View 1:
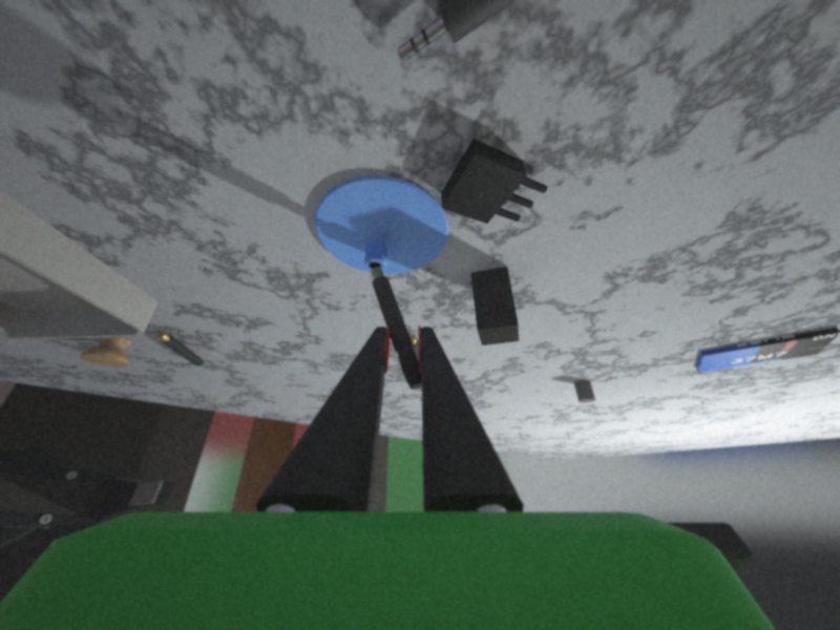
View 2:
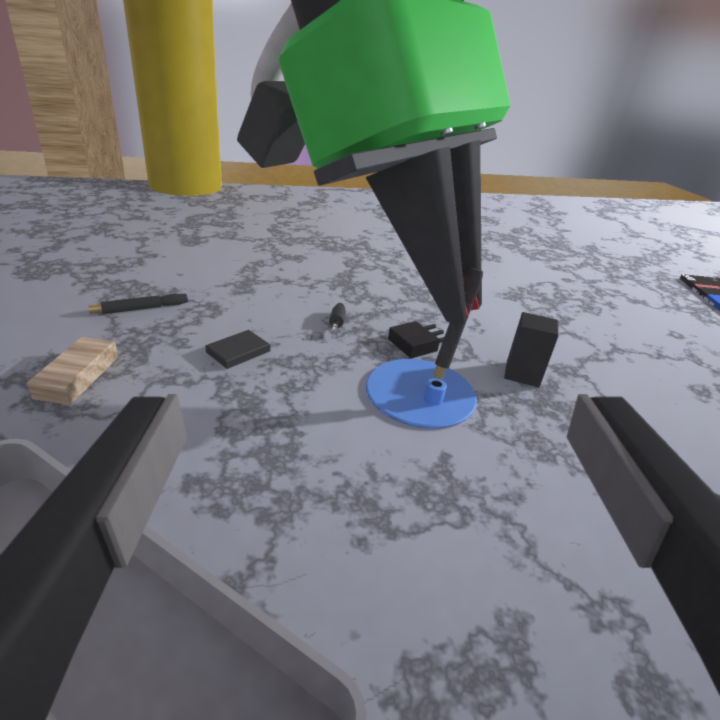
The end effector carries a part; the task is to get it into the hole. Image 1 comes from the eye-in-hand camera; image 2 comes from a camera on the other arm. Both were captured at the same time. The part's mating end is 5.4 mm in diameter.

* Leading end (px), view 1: (376, 270)
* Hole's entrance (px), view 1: (375, 265)
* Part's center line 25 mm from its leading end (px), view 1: (391, 314)
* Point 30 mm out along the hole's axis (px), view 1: (370, 321)
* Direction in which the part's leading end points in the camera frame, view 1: [-0.33, -0.82, 0.47]
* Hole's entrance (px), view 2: (436, 383)
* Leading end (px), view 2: (437, 377)
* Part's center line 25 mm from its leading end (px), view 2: (453, 333)
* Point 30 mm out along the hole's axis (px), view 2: (447, 334)
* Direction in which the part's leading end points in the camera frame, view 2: [-0.29, 0.91, 0.29]
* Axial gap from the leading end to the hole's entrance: 3.2 mm
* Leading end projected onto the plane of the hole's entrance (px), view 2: (436, 382)
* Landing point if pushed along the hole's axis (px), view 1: (376, 264)

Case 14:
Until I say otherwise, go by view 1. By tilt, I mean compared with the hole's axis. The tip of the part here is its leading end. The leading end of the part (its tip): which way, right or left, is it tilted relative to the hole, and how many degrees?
Left, 19°

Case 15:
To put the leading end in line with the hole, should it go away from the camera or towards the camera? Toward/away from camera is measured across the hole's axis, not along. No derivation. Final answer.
Away

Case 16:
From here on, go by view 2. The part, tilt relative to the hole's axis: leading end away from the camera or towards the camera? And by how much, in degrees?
18° towards

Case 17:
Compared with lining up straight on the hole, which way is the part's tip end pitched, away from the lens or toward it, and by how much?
Toward the lens, 18°
